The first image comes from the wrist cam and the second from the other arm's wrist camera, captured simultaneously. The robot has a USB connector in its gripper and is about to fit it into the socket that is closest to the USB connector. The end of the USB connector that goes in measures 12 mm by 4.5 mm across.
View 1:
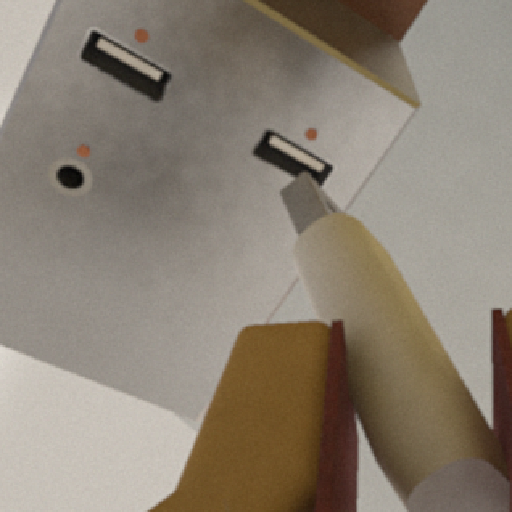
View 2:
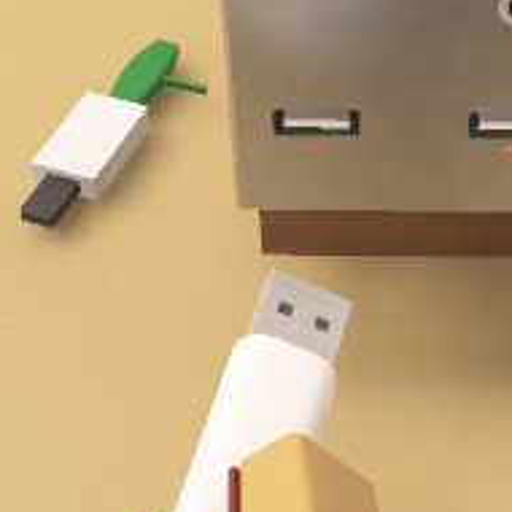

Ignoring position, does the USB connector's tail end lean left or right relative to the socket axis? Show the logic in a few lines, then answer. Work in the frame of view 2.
Tip at (308, 292)
20 mm back along its center line: (269, 413)
If it were straight, that would be at (302, 409)
The difference has a component of 33.1 px left
At about 7.92 px/mm, that's 33.1 / 7.92 = 4.2 mm
Its tail end leans asin(4.2 / 20) = 12° that way, so its tip points right
=> Left
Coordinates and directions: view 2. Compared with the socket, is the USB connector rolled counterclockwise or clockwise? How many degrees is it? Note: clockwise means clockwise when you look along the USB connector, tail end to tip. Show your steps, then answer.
Across its tip, its midline runs from (268, 275) to (349, 309)
Matched to the socket, that would run from (266, 284) to (351, 299)
So it's rolled about 21° clockwise
=> Clockwise, 21°
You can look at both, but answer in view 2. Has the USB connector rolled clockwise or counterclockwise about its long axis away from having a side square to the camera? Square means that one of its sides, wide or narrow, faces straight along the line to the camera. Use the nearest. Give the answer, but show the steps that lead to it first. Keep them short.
Across its tip, its midline runs from (268, 275) to (349, 309)
Square to the camera, that would run from (266, 278) to (350, 305)
So it's rolled about 8° clockwise
=> Clockwise
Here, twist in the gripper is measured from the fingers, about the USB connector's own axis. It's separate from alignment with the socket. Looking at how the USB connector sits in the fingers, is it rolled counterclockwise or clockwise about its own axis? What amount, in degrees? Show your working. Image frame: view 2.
Across its tip, its midline runs from (268, 275) to (349, 309)
Square in the fingers, that would run from (280, 265) to (336, 317)
So it's rolled about 29° counterclockwise
=> Counterclockwise, 29°
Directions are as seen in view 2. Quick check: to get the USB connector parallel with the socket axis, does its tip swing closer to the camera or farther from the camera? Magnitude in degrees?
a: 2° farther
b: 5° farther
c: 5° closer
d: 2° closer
b
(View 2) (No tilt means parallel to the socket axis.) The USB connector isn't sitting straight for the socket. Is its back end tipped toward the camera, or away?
Away
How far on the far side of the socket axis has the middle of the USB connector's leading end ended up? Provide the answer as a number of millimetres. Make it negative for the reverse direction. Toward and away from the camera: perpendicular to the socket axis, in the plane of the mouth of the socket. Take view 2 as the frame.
6.3
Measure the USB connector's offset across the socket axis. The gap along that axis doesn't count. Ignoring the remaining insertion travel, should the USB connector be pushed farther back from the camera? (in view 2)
No.
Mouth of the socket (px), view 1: (294, 160)
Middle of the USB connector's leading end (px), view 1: (318, 209)
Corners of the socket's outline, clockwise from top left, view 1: (268, 128), (335, 166), (319, 190), (252, 153)
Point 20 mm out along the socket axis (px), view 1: (294, 217)
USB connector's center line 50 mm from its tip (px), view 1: (461, 495)
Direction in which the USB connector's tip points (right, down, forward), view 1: [-0.33, -0.59, 0.74]
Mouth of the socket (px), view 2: (316, 122)
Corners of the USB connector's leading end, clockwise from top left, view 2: (273, 266), (354, 300), (343, 317), (263, 283)
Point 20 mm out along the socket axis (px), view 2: (310, 217)
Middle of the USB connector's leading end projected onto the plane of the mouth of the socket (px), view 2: (316, 154)
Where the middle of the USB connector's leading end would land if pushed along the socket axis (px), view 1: (314, 129)
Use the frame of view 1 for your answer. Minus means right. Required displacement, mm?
3.4 mm
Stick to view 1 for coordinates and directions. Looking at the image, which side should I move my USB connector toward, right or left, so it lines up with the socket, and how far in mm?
Left, 3.4 mm
